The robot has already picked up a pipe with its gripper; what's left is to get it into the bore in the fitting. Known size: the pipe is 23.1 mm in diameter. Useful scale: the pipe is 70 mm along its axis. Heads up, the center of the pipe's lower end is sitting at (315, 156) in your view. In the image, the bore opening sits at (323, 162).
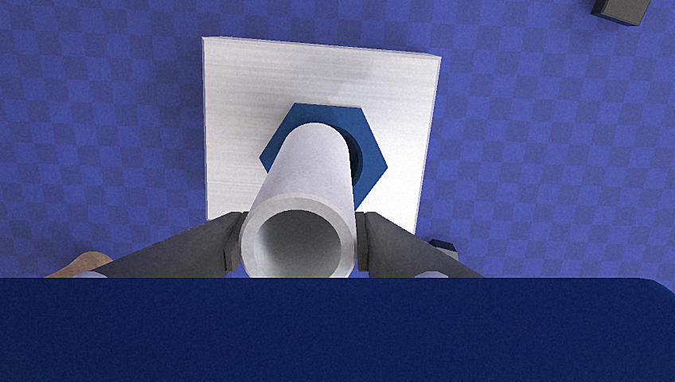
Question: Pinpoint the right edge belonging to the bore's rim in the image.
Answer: (358, 168)

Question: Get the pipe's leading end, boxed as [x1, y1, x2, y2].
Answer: [281, 122, 348, 188]

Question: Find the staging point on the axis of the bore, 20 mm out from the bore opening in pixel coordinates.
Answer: (321, 180)

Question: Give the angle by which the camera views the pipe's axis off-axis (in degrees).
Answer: 15

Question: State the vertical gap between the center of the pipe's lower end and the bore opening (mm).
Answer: 2.5

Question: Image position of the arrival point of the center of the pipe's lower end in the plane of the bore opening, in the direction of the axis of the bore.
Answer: (315, 154)

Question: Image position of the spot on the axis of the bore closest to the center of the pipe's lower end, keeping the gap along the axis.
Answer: (323, 164)

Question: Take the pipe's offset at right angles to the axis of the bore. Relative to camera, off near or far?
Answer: Near

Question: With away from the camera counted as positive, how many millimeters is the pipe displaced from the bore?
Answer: -2.4 mm
